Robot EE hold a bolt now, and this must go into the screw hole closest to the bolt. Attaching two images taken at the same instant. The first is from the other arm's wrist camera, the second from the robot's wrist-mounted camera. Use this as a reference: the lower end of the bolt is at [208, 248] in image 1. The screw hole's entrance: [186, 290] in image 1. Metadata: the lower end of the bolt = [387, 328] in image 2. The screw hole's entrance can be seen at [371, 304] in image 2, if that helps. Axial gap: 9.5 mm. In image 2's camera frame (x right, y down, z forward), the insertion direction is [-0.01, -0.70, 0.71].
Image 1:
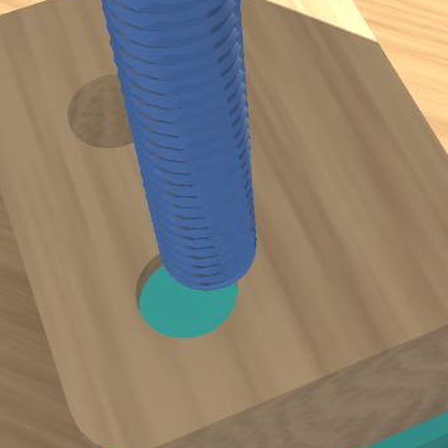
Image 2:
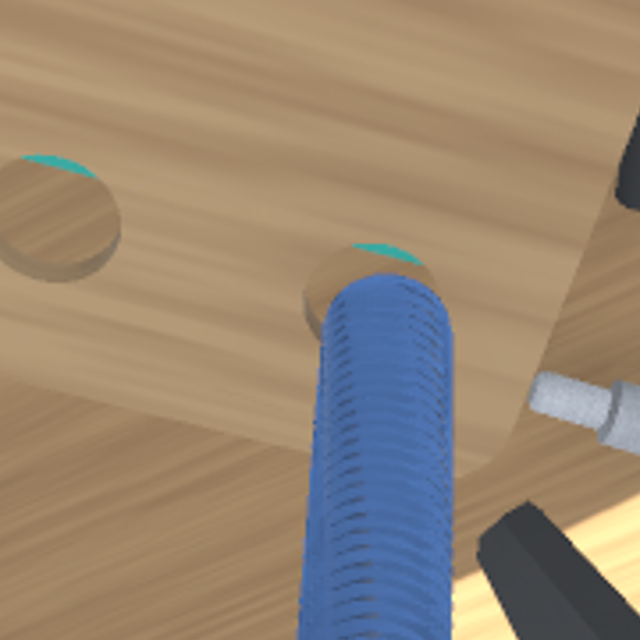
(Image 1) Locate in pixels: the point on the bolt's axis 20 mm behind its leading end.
[194, 155]
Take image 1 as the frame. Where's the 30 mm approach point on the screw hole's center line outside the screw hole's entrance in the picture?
[158, 164]
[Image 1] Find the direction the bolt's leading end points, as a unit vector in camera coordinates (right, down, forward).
[0.02, 0.59, 0.81]
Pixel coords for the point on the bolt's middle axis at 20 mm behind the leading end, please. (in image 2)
[382, 452]
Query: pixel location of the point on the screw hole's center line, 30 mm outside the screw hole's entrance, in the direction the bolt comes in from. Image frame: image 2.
[367, 491]
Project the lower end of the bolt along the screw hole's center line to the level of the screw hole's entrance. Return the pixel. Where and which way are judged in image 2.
[388, 274]
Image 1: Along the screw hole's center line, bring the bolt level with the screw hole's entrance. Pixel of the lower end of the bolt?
[214, 283]
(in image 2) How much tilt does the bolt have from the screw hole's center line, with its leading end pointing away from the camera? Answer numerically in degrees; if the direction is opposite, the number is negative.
1
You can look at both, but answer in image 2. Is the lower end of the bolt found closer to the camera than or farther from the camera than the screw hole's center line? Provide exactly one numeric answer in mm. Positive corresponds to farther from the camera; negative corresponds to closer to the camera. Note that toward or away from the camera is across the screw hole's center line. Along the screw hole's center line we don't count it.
-3.3
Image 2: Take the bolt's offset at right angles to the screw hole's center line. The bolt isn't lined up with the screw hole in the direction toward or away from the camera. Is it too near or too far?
Too near
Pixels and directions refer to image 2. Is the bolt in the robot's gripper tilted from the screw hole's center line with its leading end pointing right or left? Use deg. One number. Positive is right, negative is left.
1
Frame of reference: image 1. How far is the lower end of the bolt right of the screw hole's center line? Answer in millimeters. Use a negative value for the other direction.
3.6
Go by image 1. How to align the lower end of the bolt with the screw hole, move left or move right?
left
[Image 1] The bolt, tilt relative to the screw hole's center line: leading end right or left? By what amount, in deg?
1 deg left
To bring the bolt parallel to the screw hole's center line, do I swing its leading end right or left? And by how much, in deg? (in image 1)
1 deg right
